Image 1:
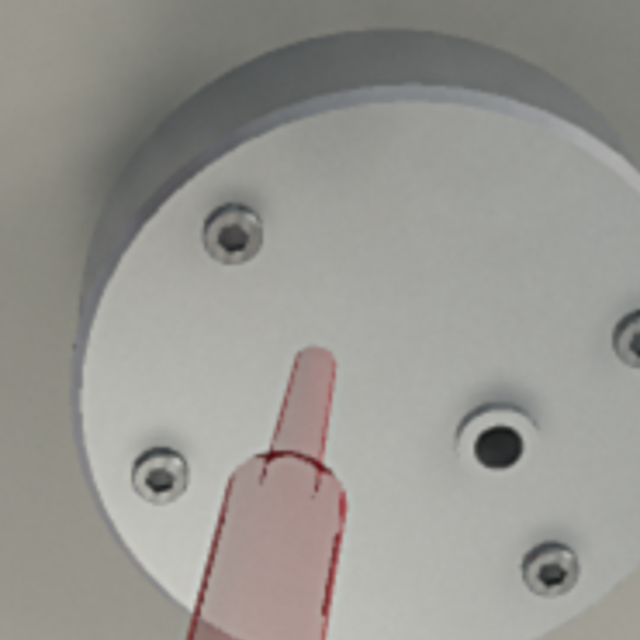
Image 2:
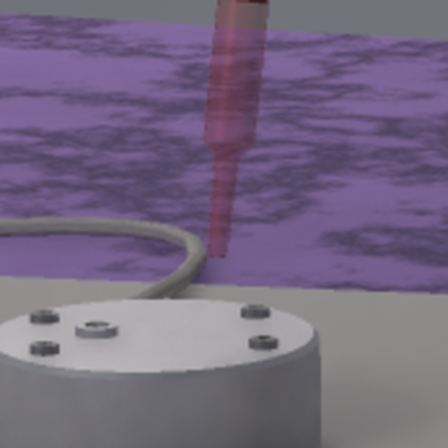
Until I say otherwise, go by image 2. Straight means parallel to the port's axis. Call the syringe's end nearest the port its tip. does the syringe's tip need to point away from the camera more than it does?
yes
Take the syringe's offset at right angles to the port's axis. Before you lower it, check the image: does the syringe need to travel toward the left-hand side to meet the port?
Yes
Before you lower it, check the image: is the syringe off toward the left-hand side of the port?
No
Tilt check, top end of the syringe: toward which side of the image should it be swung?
Left
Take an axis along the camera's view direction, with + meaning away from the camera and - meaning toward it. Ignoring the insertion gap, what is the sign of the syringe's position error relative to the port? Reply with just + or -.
-
